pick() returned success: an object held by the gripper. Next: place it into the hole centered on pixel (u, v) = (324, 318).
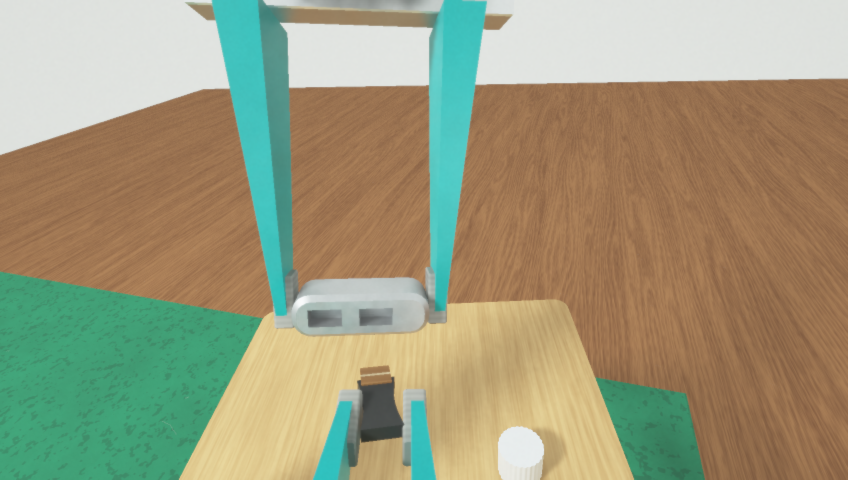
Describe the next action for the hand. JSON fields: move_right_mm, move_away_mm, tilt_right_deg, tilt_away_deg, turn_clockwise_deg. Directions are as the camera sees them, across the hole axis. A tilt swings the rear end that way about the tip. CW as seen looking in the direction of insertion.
{"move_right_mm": -19.0, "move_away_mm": -16.9, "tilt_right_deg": -5, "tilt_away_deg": 1, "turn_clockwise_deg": 1}

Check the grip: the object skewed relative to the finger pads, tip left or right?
left

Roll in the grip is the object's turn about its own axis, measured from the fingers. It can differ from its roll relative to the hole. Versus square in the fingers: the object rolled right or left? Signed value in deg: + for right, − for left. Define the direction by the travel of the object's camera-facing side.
-1
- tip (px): (374, 372)
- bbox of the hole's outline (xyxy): [307, 309, 342, 327]
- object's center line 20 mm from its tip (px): (379, 410)
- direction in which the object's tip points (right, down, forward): [-0.18, -0.28, 0.94]
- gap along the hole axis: 3.3 mm
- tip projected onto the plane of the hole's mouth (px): (374, 367)
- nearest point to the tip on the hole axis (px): (323, 323)
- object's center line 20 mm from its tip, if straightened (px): (373, 410)
